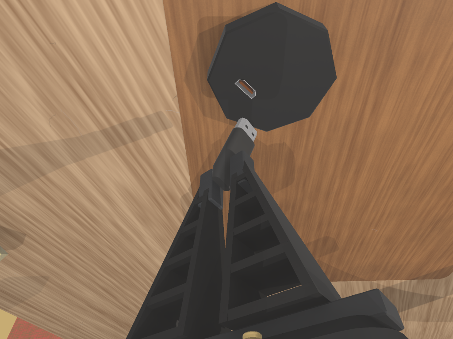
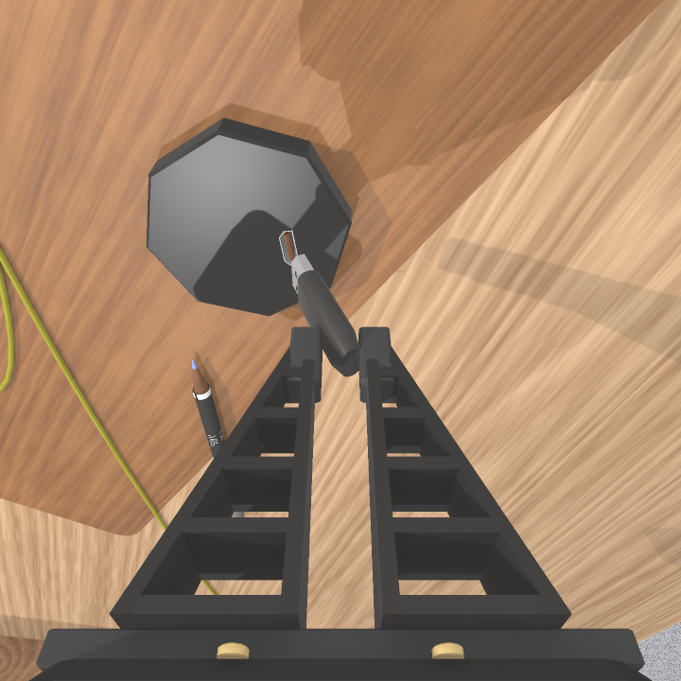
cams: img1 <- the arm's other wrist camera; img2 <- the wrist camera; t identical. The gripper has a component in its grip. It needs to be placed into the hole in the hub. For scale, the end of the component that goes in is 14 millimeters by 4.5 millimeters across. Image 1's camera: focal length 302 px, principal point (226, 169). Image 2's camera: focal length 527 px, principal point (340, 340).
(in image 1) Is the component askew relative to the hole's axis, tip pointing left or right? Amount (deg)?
24° right
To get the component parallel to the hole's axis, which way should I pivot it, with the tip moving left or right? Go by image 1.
left
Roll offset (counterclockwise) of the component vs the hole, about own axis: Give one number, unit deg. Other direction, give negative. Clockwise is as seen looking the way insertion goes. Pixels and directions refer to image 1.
-7
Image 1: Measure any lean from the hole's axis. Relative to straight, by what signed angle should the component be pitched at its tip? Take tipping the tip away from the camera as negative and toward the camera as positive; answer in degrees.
-7°
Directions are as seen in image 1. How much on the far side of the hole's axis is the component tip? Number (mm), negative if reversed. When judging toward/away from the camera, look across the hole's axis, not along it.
9
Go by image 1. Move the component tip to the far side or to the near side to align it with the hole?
near side
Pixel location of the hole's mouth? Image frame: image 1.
(246, 88)
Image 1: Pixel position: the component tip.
(249, 126)
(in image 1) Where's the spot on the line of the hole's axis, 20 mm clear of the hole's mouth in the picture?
(248, 105)
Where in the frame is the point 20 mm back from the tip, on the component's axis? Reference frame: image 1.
(236, 151)
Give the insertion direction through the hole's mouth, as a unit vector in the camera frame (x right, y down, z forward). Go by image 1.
[-0.01, -0.68, 0.73]
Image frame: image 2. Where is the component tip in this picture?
(298, 272)
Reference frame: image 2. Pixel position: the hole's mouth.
(288, 248)
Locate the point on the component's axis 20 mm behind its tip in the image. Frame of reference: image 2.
(321, 311)
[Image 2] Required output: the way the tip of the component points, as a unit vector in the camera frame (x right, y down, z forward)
[-0.40, -0.68, 0.61]
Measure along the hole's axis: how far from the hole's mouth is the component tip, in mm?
26 mm
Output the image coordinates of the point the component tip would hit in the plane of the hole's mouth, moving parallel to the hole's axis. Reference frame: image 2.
(302, 230)
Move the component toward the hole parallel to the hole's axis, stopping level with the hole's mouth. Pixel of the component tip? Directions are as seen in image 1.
(246, 102)
